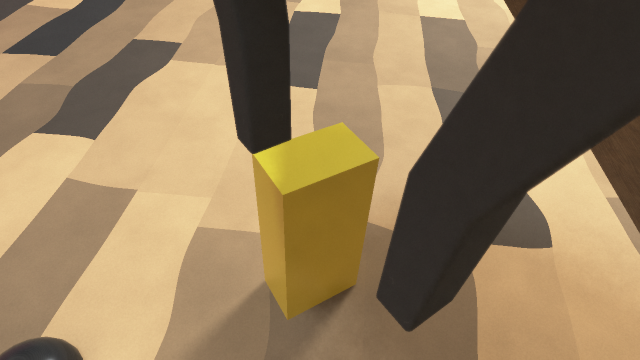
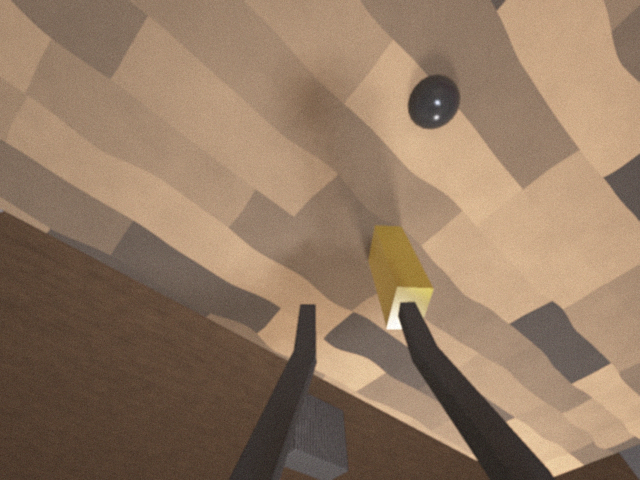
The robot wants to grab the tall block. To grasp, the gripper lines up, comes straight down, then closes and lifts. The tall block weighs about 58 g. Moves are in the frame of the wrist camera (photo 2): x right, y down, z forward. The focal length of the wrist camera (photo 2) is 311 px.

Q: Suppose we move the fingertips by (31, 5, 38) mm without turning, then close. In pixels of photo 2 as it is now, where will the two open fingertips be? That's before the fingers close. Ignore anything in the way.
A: (364, 305) and (431, 304)

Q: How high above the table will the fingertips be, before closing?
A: 74 mm

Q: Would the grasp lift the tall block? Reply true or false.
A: true

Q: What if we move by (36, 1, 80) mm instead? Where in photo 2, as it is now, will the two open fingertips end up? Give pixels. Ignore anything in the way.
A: (363, 289) and (418, 288)

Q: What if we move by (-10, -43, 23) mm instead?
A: (299, 230) and (371, 229)
